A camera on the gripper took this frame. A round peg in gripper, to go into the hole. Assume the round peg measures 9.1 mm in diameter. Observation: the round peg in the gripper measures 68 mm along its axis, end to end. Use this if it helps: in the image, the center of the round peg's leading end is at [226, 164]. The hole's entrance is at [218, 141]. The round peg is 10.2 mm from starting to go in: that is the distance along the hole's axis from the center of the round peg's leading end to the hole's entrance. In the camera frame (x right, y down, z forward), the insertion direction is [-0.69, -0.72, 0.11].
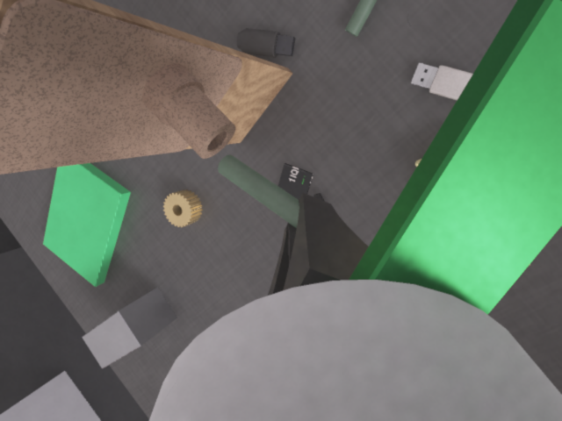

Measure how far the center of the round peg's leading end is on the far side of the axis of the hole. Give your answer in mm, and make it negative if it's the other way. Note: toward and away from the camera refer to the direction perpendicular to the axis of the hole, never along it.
-1.5

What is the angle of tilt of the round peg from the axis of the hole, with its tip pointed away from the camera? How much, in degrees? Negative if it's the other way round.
19

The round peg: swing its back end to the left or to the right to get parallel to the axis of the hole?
left

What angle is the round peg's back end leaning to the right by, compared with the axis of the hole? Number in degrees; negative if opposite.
10

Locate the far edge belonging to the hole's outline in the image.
[221, 145]

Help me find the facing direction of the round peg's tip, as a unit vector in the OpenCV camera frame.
[-0.74, -0.53, 0.42]

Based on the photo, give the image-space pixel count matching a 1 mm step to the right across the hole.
2.4

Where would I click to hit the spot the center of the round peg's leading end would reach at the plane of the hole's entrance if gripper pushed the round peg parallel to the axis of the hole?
[210, 147]

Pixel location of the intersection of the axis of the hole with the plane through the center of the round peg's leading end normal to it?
[234, 158]
